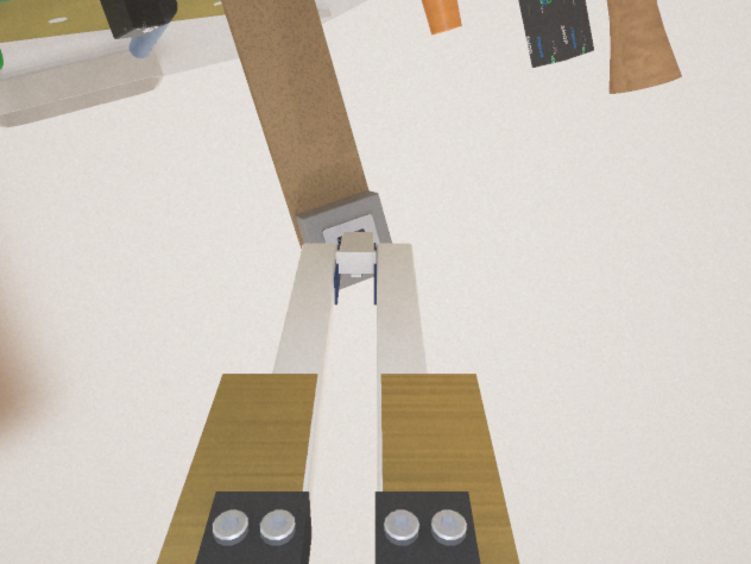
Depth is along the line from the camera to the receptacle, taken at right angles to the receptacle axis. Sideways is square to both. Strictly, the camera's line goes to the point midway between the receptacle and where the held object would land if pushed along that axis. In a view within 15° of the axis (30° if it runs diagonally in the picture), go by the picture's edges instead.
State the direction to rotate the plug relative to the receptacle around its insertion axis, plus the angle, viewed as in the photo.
counterclockwise, 16°
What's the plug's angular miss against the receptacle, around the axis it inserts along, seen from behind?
16 degrees clockwise
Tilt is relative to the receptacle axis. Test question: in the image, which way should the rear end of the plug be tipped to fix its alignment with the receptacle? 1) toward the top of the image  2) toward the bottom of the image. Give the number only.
1
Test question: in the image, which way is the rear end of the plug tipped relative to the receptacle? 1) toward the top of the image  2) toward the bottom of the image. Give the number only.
2
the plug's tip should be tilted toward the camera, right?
yes
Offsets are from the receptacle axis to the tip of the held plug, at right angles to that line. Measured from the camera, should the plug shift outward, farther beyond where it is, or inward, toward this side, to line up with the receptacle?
Outward
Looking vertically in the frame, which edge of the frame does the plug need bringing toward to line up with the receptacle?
The bottom edge
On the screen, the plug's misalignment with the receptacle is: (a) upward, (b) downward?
(a) upward
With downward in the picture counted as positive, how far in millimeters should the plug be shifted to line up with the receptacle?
+1.2 mm
